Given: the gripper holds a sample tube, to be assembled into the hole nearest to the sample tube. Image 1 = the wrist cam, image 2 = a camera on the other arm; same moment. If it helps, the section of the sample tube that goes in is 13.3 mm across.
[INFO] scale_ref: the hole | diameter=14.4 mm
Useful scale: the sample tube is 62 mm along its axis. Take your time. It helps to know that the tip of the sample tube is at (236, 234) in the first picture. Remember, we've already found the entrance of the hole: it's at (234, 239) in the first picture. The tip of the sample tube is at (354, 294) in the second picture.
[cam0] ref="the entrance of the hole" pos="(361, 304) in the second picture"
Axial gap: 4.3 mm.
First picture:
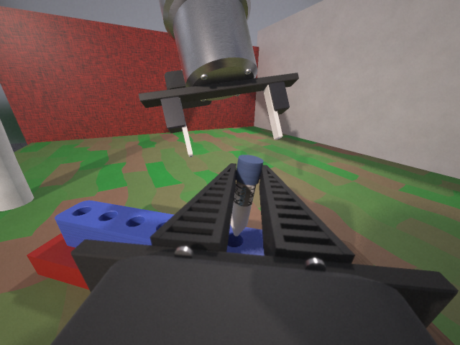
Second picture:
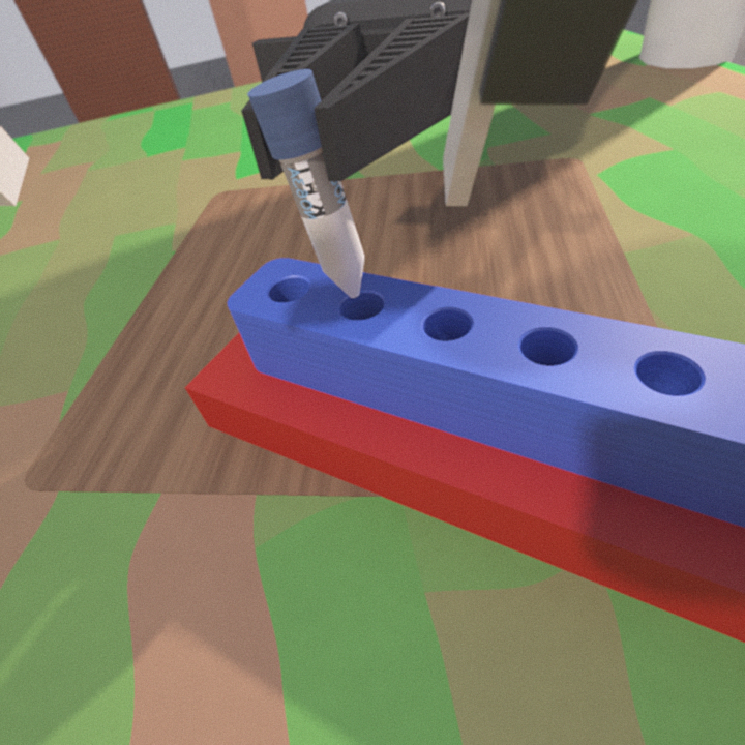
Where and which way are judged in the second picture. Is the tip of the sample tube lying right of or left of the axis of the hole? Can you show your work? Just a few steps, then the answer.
Tip at (354, 294), hole at (361, 304)
Gap along the axis ≈ 4.3 mm
Pushed straight in, it lands at (356, 305)
Its miss has a component of 5.0 px left
Scale that way ≈ 3.09 px/mm
Offset = 5.0 / 3.09 = 1.6 mm
Answer: left

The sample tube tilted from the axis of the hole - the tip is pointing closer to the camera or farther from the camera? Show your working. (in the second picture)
Tip at (354, 294)
50 mm back along its center line: (297, 133)
If it were straight, that would be at (320, 130)
The difference has a component of 3.3 px farther from the camera
At about 1.42 px/mm, that's 3.3 / 1.42 = 2.3 mm
Its tail end leans asin(2.3 / 50) = 3° that way, so its tip points closer to the camera
Answer: closer

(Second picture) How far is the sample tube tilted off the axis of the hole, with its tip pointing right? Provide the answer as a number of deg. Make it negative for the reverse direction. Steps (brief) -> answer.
Tip at (354, 294)
50 mm back along its center line: (297, 133)
If it were straight, that would be at (320, 130)
The difference has a component of 23.0 px left
At about 4.04 px/mm, that's 23.0 / 4.04 = 5.7 mm
Its tail end leans asin(5.7 / 50) = 7° that way, so its tip points right
Answer: +7
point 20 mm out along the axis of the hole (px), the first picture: (234, 218)
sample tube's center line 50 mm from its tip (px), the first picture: (247, 175)
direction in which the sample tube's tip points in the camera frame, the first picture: [-0.14, 0.91, 0.40]
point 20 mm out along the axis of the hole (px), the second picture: (351, 251)
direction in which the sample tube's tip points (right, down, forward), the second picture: [0.26, 0.70, 0.67]
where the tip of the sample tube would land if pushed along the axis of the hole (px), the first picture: (236, 239)
